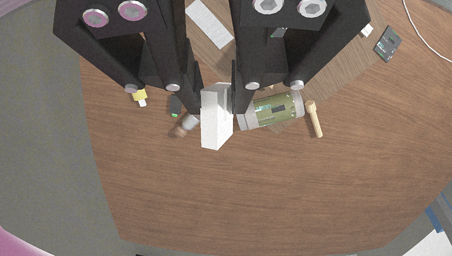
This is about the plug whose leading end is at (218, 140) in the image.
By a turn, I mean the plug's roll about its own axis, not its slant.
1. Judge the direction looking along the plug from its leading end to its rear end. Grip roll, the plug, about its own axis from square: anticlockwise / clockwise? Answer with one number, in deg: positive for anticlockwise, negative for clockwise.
21.4
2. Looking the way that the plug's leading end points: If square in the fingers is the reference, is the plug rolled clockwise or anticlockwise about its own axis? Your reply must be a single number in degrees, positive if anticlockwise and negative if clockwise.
-21.4
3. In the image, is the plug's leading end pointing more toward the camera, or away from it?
away
